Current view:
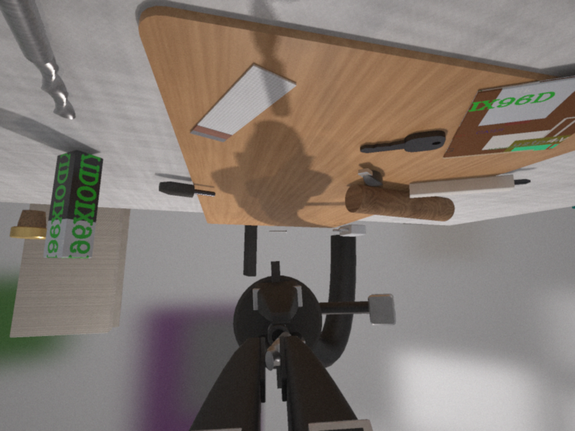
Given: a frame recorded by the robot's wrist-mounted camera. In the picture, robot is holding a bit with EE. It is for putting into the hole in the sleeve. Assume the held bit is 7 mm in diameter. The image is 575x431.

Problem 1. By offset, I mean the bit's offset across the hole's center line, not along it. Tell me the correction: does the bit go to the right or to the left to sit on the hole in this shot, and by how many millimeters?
To the left, 3.8 millimeters
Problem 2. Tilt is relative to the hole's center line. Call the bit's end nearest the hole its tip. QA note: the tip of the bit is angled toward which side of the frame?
Right
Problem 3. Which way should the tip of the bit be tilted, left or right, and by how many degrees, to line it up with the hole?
Left, 8.0 degrees
